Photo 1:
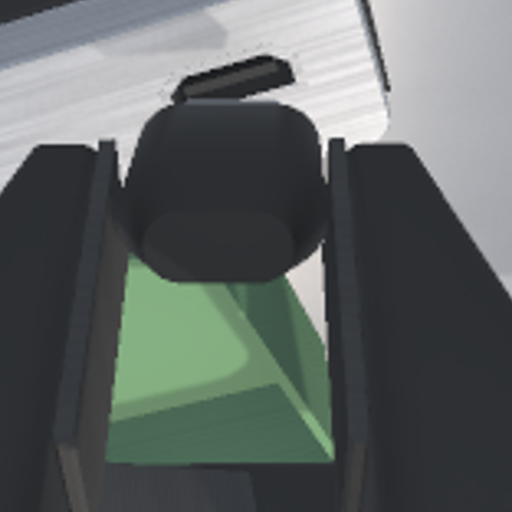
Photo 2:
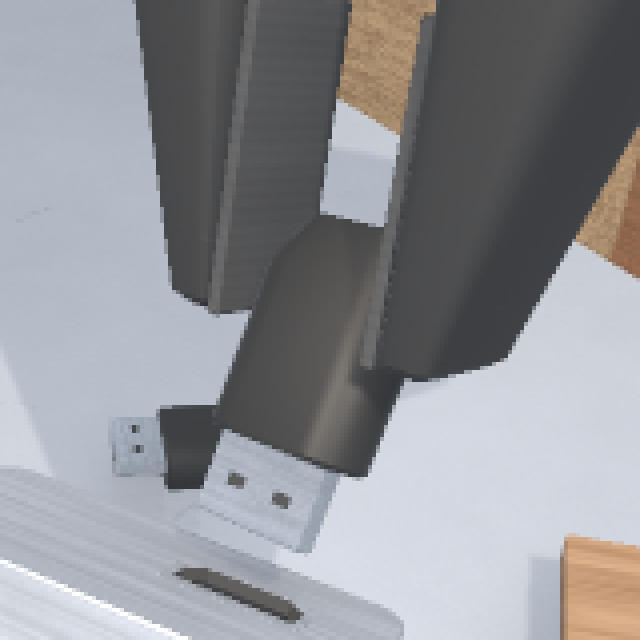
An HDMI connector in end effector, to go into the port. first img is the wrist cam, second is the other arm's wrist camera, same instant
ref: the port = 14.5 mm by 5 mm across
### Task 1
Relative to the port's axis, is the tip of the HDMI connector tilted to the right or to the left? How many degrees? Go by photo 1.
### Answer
right, 2.9 degrees
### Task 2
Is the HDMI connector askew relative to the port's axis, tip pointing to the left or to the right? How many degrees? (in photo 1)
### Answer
right, 2.9 degrees
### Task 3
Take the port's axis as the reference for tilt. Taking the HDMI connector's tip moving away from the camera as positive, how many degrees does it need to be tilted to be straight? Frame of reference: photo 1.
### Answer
-16.1°
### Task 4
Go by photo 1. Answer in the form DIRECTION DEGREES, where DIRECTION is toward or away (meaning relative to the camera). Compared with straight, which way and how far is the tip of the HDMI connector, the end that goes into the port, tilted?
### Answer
away 16.1
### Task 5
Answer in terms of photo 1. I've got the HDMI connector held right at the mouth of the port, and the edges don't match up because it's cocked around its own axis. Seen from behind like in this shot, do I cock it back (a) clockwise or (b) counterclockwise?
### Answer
b
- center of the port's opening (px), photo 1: (230, 82)
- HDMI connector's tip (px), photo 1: (233, 119)
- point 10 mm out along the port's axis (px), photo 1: (232, 133)
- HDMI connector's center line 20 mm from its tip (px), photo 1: (225, 187)
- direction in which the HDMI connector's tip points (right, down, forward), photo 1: [0.04, -0.41, 0.91]
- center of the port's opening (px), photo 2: (240, 592)
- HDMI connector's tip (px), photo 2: (256, 530)
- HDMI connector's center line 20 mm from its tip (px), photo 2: (323, 351)
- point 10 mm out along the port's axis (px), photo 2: (261, 508)
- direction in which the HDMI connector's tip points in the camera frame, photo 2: [-0.34, 0.93, 0.12]
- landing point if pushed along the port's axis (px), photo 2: (241, 592)
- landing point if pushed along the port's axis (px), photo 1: (231, 82)
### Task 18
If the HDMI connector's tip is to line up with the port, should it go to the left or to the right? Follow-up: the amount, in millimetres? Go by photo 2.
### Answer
0 mm
